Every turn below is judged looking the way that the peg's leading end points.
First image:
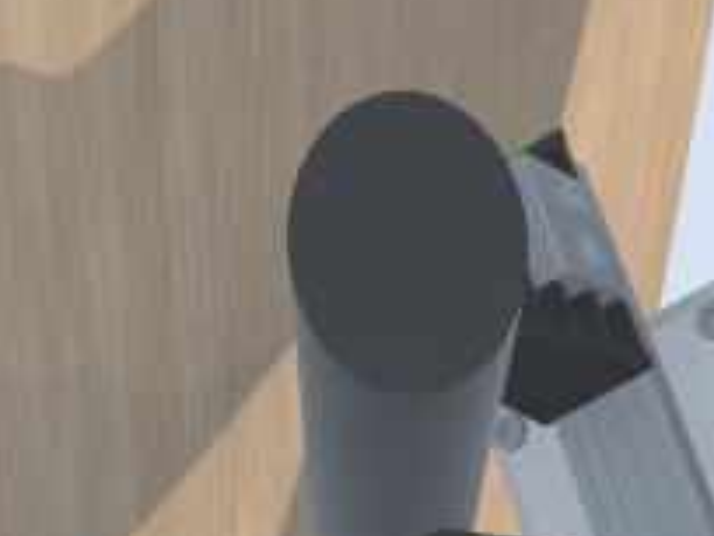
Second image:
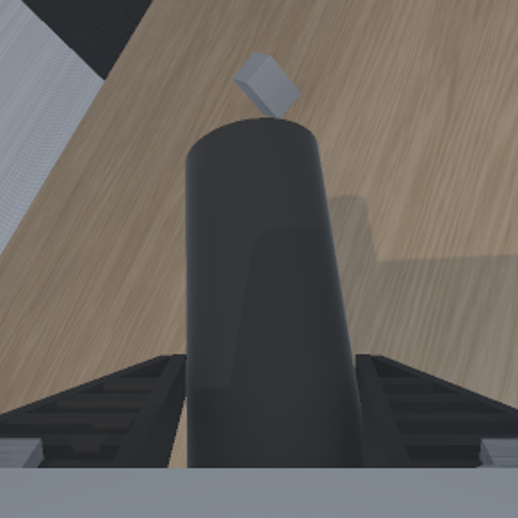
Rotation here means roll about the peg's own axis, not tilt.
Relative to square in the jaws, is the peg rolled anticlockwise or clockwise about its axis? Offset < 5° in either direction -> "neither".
Anticlockwise
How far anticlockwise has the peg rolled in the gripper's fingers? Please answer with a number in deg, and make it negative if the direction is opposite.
+13
